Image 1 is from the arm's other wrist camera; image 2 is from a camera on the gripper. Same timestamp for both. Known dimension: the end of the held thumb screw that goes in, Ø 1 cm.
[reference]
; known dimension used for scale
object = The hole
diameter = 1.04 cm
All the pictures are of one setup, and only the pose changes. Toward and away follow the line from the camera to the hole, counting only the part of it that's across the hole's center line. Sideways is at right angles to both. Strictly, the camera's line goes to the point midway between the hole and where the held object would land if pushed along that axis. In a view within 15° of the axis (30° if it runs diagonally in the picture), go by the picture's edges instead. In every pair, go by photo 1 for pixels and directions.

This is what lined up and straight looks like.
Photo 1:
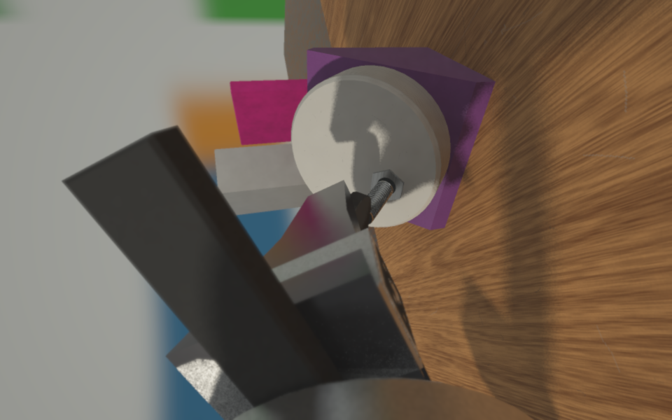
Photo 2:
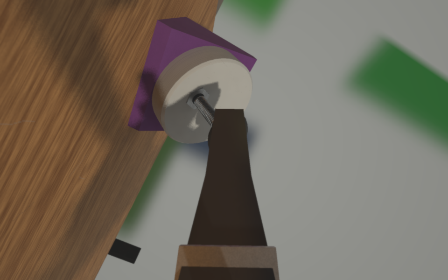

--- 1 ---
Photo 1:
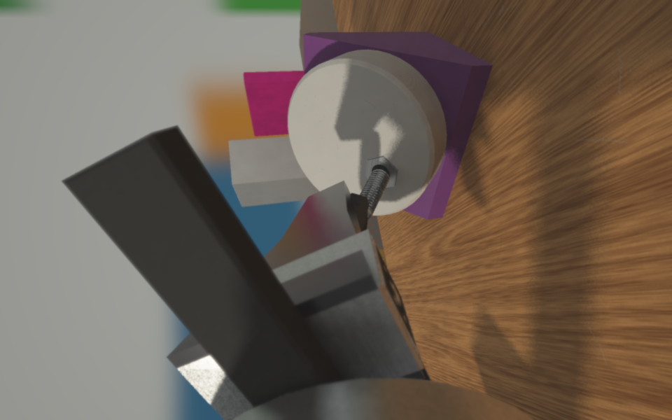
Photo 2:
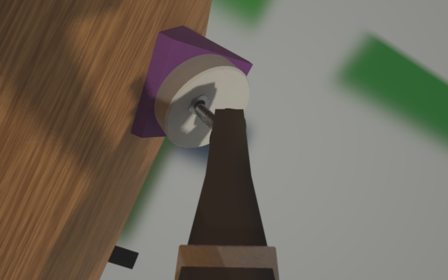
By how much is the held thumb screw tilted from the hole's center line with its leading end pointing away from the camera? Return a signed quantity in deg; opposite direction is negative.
-4.8
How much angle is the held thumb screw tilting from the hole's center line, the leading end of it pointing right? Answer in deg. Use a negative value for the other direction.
-10.1
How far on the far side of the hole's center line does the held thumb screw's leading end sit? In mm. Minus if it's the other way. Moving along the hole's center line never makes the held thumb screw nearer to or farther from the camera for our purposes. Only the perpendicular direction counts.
-1.6
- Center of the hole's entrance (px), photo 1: (380, 173)
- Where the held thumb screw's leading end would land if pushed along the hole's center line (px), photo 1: (383, 172)
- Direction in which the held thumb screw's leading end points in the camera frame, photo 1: [0.40, -0.69, 0.60]

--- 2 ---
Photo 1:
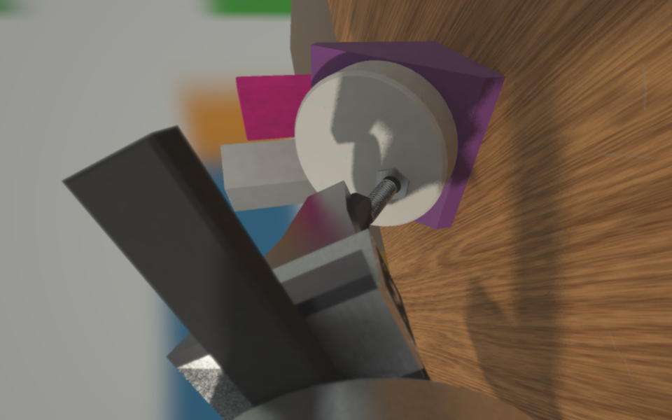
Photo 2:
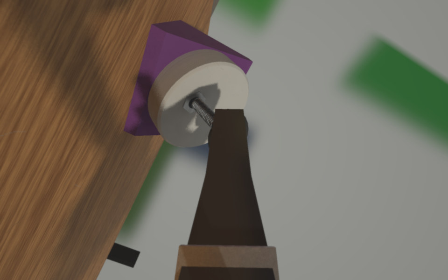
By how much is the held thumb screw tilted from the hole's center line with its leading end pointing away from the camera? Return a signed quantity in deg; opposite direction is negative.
-2.7
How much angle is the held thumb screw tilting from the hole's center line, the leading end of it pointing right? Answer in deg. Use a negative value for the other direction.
1.1
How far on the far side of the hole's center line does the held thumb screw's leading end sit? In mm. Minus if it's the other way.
1.3
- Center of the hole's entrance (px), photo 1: (391, 184)
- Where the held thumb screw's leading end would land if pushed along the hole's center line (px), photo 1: (389, 185)
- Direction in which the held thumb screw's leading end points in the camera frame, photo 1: [0.52, -0.56, 0.65]
